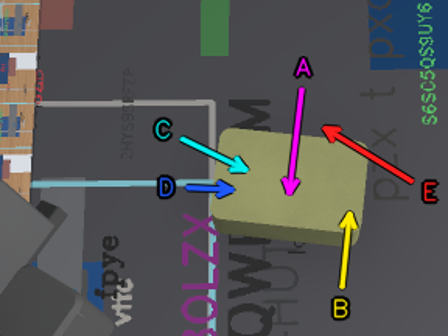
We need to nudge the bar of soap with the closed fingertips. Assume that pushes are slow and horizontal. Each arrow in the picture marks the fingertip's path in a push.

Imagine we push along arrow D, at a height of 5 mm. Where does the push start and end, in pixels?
From [187, 187] to [231, 189]

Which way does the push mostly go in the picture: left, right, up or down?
right

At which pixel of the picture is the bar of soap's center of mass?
[289, 188]

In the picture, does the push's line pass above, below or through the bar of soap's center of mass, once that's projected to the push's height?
Through it

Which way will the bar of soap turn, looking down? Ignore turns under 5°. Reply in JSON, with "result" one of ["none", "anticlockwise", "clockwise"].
{"result": "none"}
